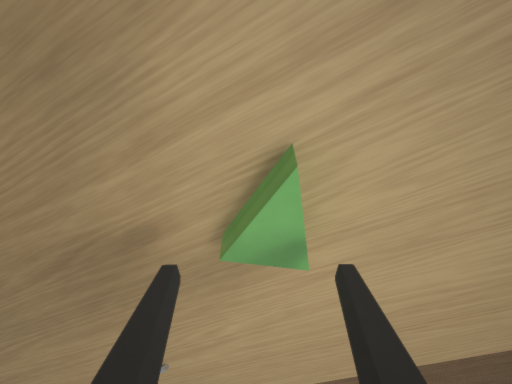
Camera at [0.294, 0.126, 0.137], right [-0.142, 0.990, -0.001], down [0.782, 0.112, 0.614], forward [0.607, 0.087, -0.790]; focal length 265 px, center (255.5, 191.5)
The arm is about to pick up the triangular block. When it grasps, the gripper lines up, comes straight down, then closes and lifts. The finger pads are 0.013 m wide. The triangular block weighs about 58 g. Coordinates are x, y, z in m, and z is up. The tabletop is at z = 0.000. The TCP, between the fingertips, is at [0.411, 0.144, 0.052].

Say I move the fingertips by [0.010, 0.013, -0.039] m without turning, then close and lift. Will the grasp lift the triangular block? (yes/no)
yes
